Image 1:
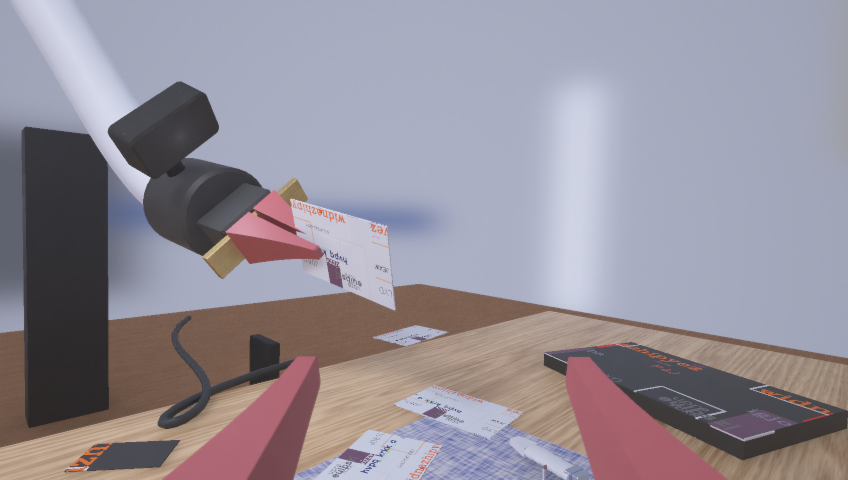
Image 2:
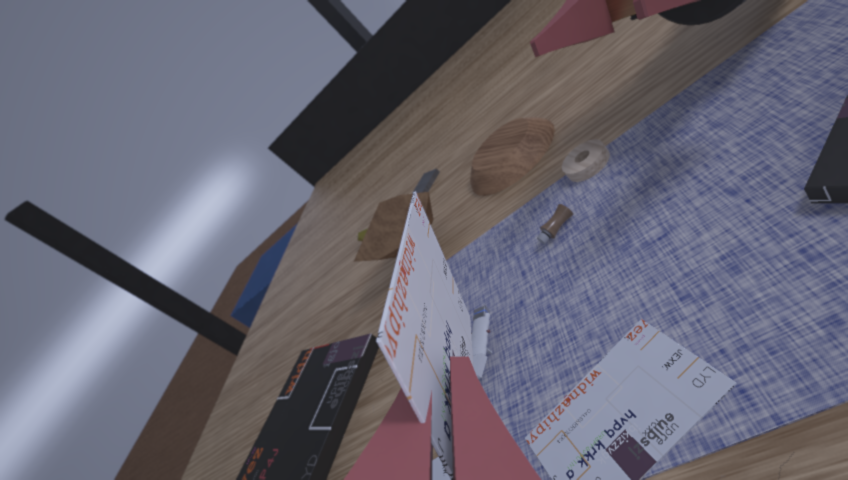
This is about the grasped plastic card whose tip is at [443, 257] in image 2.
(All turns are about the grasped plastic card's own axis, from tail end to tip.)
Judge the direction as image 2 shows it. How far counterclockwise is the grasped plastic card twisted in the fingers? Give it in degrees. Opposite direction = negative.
+21.2
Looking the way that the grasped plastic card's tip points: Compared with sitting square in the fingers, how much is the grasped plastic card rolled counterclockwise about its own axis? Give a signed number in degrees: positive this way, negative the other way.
+21.2
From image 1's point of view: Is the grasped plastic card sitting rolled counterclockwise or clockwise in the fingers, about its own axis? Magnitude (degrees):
clockwise, 21.2 degrees
